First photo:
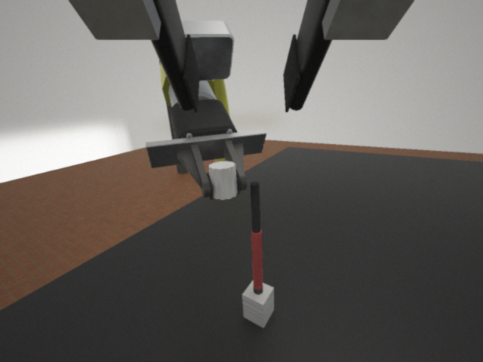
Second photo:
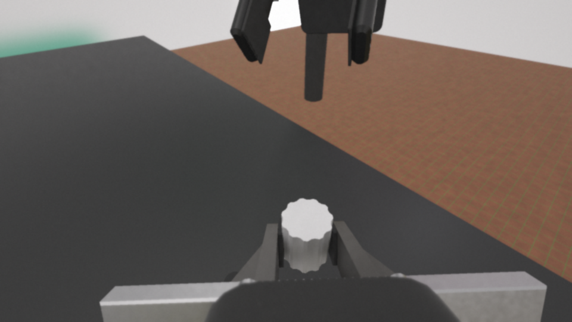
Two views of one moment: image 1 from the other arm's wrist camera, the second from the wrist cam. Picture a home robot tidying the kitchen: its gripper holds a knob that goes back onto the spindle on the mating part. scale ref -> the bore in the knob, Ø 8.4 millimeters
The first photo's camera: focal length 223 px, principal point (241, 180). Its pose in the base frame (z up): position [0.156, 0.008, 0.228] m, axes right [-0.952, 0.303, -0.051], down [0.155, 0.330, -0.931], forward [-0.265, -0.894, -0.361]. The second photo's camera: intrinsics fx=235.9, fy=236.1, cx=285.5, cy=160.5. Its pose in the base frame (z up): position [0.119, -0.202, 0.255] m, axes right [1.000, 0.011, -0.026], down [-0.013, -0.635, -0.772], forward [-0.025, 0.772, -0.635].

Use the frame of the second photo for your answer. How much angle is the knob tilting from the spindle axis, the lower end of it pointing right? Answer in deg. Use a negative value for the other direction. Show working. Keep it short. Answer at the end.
Lower end at (305, 250)
20 mm back along its center line: (306, 223)
If it were straight, that would be at (306, 223)
The difference has a component of 0.0 px left
At about 2.53 px/mm, that's 0.0 / 2.53 = 0.0 mm
Its rear end leans asin(0.0 / 20) = 0° that way
Final answer: 0

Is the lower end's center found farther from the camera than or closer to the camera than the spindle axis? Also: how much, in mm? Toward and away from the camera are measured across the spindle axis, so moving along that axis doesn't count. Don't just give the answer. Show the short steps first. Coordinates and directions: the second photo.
The second photo: lower end at (305, 250), spindle at (233, 281)
The first photo: lower end at (224, 194), spindle at (254, 183)
Let g be the gap along the axis, d the offset away from the second photo's camera, and s the offset to the right in the second photo
s ≈ 31.7 mm
In the second photo it looks -2.8 mm out along the axis: 0.45 g + 0.85 d - 0.29 s = -2.8
In the first photo it looks -7.6 mm out along the axis: 0.93 g - 0.32 d - 0.19 s = -7.6
Solving: g = 0.8 mm, d = 7.1 mm
Final answer: farther, 7.1 mm

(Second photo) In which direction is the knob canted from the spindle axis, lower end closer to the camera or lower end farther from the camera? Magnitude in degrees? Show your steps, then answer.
If it were straight, the knob would be seen about 30° from end-on
It's seen about 30° from end-on
Its rear end leans 30 - 30 = 0°
Final answer: 0 degrees
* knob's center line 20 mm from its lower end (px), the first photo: (222, 169)
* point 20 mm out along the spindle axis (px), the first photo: (254, 160)
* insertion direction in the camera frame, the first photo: [0.05, 0.93, 0.36]
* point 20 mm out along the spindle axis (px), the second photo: (224, 256)
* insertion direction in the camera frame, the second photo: [0.03, 0.77, 0.63]
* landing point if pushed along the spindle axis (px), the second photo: (305, 251)
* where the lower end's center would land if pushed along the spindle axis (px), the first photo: (224, 195)
